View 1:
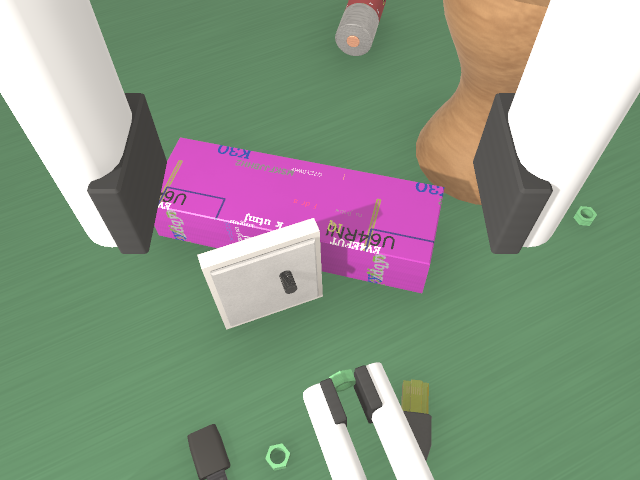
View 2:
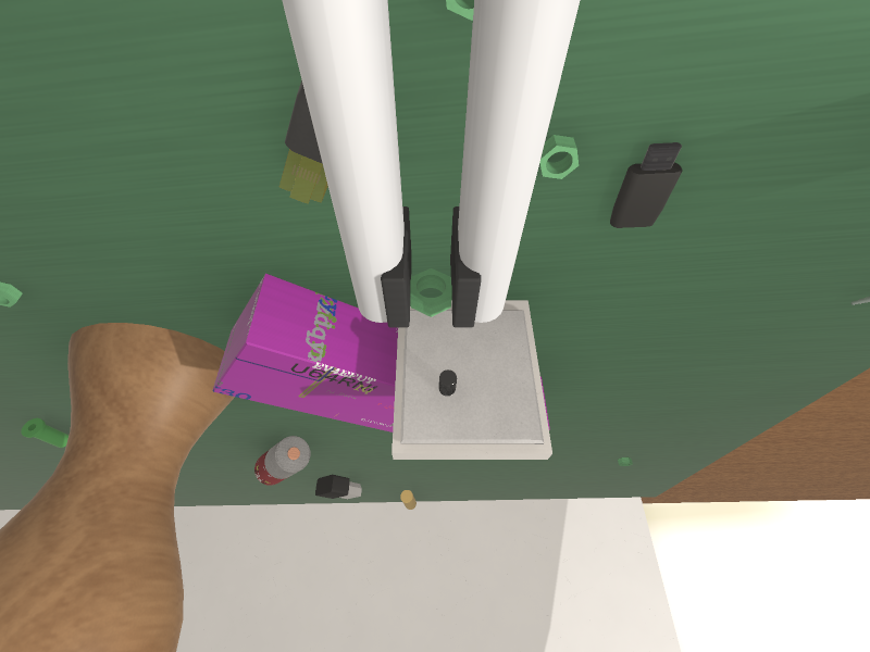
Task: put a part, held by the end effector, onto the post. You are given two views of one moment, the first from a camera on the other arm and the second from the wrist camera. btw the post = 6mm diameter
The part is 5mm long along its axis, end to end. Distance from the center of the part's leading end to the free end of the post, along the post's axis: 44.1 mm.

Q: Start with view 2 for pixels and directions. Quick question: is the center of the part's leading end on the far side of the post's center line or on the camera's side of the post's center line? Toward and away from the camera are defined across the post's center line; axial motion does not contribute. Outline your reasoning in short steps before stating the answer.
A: View 2: leading end at [430, 299], post at [448, 377]
View 1: leading end at [339, 374], post at [291, 290]
Let g be the gap along the axis, d the offset away from view 2's camera, and s the offset to the right in view 2
s ≈ -5.9 mm
In view 2 it looks 18.4 mm out along the axis: 0.44 g + 0.9 d + 0.04 s = 18.4
In view 1 it looks 39.2 mm out along the axis: 0.89 g + 0.45 d - 0.07 s = 39.2
Solving: g = 44.0 mm, d = -0.8 mm
So: Camera's side
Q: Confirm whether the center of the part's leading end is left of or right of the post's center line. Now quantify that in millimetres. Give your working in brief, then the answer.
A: Leading end at [430, 299], post at [448, 377]
Gap along the axis ≈ 44.1 mm
Pushed straight on, it lands at [430, 378]
Its miss has a component of 17.7 px left
Scale that way ≈ 3.02 px/mm
Offset = 17.7 / 3.02 = 5.9 mm
So: 5.9 mm left
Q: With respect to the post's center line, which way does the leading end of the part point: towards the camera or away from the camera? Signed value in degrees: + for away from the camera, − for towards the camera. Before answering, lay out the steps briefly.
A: If it were straight, the part would be seen about 37° from end-on
It's seen about 37° from end-on
Its back end leans 37 - 37 = 0°
So: 0
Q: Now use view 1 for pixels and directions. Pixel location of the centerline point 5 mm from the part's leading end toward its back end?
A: [344, 386]
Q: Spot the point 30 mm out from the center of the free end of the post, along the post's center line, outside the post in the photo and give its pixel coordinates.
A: [314, 349]
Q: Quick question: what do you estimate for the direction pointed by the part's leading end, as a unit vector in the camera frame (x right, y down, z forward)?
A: [-0.34, -0.79, 0.51]
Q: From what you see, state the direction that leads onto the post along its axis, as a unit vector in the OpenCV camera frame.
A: [-0.35, -0.78, 0.52]
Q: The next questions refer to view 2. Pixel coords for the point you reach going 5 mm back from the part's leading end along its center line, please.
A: [431, 286]
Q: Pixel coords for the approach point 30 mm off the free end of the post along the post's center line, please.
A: [452, 328]
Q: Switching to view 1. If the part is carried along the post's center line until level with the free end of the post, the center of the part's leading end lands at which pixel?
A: [303, 285]
